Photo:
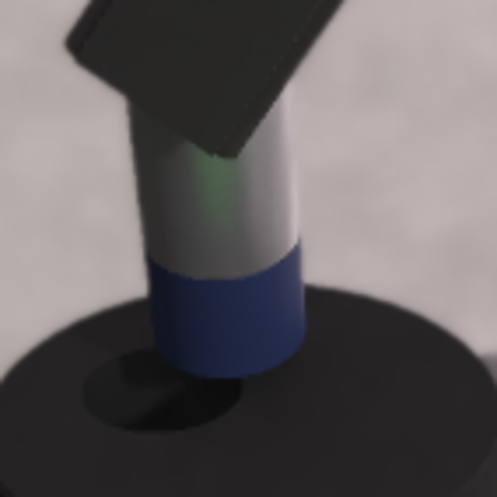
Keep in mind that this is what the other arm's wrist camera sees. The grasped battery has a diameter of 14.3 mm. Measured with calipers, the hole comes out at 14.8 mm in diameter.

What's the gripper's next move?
Tilt the grasped battery's back end 8 deg farther from the camera, pivoting on its leading end. Move the grasped battery 6 mm left and 5 mm closer to the camera. Then slide it straight in.
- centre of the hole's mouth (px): (162, 388)
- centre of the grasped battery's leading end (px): (229, 332)
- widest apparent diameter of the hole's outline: 162 px
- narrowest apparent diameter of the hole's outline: 85 px
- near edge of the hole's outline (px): (164, 432)
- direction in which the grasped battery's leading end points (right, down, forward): [0.00, 0.78, 0.63]
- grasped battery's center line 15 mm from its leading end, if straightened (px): (223, 188)
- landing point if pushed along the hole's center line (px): (231, 355)
